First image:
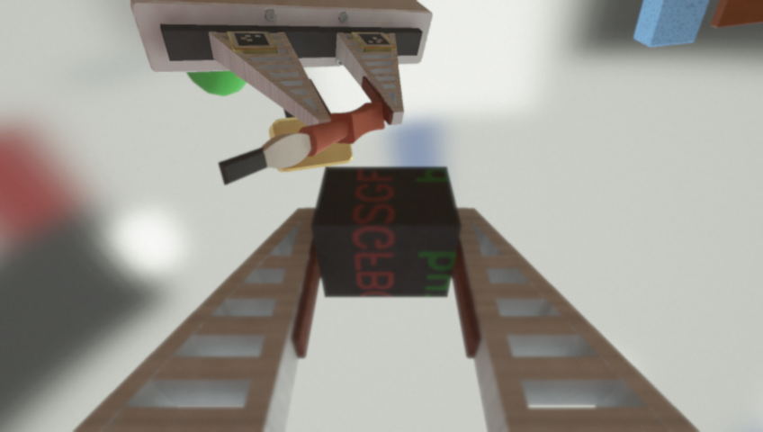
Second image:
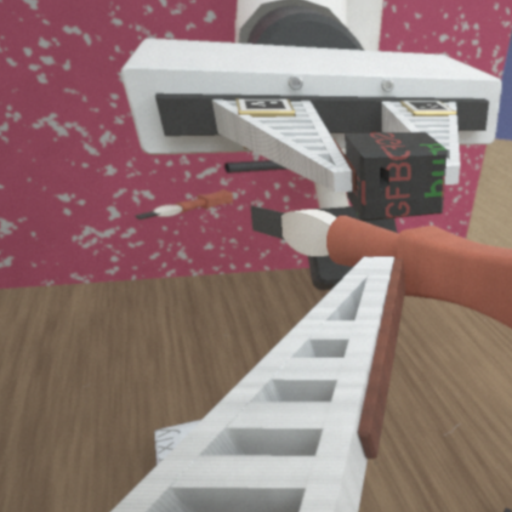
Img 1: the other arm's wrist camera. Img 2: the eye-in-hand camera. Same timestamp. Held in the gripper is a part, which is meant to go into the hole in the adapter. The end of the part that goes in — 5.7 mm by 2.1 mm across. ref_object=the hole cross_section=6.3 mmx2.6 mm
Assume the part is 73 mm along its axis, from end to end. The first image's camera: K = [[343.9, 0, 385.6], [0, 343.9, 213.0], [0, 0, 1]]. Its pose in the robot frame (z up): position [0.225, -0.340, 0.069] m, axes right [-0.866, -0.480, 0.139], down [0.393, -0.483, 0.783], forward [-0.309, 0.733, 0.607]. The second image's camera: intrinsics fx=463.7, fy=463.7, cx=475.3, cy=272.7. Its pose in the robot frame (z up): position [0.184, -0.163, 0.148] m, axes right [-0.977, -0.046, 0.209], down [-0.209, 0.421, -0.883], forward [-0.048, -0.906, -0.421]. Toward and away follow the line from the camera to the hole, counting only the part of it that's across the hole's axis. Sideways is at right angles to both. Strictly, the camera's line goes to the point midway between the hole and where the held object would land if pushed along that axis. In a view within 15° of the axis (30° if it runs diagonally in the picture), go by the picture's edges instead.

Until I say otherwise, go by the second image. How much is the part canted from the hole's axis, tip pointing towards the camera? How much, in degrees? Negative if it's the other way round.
-3
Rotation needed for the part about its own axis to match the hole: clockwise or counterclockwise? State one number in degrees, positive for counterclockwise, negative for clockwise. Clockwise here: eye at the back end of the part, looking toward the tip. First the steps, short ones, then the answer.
Across its tip, its midline runs from [254, 204] to [256, 230]
Matched to the hole, that would run from [253, 205] to [258, 229]
So it's rolled about 8° clockwise
=> 8
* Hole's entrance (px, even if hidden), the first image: [360, 210]
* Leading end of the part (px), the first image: [223, 174]
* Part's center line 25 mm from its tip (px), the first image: [295, 146]
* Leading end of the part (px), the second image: [255, 217]
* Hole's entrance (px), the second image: [384, 178]
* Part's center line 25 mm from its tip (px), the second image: [324, 235]
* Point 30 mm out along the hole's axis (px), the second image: [424, 229]
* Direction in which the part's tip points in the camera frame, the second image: [-0.80, -0.21, 0.57]
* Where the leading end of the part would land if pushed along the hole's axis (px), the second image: [253, 202]
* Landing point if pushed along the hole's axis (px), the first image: [210, 196]
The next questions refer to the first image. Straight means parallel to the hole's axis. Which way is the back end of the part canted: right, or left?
It's canted right.
